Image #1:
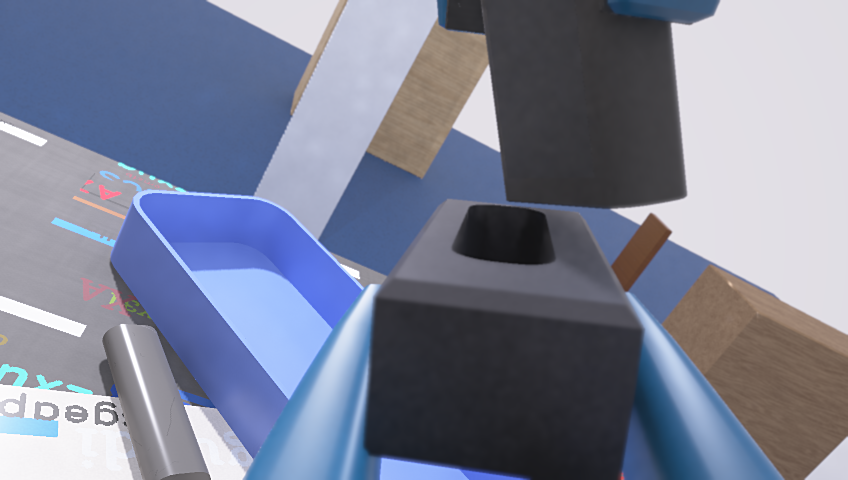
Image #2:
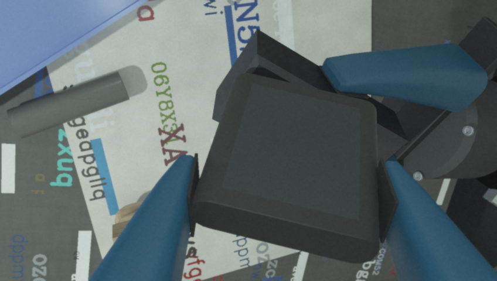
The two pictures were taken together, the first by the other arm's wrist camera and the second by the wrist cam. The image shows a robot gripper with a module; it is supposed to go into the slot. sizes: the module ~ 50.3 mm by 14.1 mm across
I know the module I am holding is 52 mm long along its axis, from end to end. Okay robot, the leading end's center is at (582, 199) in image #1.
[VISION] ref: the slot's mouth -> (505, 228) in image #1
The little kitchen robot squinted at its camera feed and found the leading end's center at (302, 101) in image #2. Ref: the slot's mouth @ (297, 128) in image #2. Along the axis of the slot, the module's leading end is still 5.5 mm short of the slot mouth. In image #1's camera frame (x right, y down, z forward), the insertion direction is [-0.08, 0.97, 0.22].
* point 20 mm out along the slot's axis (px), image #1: (517, 114)
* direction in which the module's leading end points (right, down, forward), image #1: [0.14, 0.98, 0.12]
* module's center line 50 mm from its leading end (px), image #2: (283, 226)
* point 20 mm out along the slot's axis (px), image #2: (302, 163)
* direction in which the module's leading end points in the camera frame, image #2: [0.19, -0.73, 0.66]
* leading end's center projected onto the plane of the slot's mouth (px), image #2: (301, 93)
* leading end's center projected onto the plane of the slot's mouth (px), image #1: (579, 228)

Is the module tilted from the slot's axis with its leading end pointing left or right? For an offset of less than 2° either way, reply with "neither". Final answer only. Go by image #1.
right

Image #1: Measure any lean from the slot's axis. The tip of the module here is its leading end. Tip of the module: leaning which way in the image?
Right

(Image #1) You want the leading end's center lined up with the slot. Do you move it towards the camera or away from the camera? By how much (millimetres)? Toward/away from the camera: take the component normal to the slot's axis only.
towards, 9.1 mm

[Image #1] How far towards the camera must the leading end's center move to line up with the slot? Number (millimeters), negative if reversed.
9.1

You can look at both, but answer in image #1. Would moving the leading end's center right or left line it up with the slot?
left

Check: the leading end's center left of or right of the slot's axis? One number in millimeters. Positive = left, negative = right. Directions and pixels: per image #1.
-13.2

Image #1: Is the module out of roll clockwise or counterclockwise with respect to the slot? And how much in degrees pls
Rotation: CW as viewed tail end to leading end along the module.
counterclockwise, 23°

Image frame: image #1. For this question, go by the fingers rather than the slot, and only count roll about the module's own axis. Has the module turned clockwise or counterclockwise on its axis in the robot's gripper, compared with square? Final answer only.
clockwise

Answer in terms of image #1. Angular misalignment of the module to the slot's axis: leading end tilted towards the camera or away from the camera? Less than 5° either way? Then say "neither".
neither

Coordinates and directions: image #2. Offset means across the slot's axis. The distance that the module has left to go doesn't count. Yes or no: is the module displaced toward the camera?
Yes
